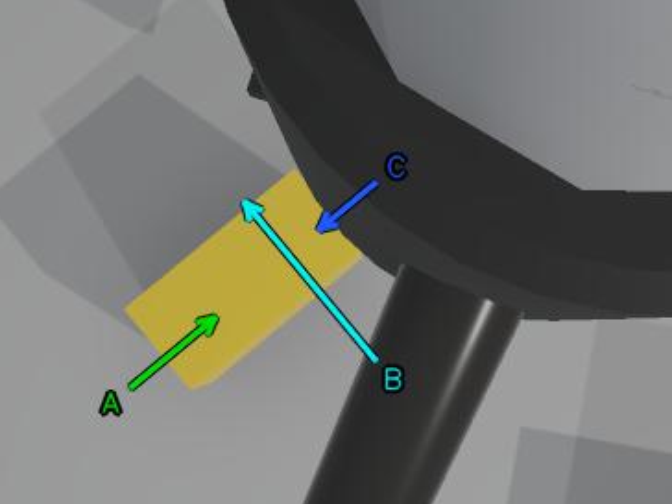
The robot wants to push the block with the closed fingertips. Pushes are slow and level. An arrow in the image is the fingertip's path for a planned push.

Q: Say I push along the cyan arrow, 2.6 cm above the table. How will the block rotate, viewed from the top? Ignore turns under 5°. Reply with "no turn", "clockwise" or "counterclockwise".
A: counterclockwise
